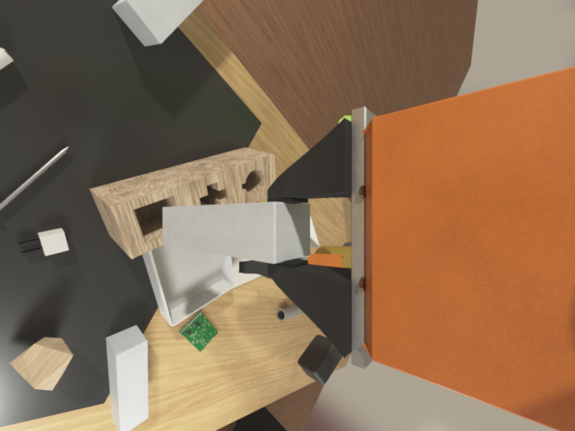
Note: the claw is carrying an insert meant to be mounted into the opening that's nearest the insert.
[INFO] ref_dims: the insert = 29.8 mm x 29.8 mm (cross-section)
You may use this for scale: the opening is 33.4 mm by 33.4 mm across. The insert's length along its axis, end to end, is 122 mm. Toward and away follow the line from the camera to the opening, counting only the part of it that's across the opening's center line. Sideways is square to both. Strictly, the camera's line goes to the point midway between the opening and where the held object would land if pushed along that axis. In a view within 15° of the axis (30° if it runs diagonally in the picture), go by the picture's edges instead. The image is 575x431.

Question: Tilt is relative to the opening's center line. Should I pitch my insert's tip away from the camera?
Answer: No.
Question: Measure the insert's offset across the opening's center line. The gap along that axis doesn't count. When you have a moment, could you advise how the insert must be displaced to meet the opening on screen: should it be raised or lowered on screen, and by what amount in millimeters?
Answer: Lowered, 5.5 mm
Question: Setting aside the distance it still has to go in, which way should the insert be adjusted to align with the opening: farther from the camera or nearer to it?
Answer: Nearer
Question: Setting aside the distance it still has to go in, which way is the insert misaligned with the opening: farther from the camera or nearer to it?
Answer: Farther
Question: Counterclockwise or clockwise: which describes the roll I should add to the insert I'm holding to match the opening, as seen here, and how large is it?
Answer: Counterclockwise, 23°.
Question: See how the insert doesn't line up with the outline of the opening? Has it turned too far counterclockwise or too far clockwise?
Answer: clockwise
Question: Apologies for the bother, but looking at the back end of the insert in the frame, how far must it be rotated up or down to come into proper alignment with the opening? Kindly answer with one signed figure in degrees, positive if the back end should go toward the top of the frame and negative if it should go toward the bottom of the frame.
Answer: -14°
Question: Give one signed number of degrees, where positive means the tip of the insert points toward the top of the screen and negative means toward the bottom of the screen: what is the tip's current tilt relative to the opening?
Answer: -14
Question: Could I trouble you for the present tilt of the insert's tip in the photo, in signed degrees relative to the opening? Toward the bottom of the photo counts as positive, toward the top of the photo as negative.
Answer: +14°
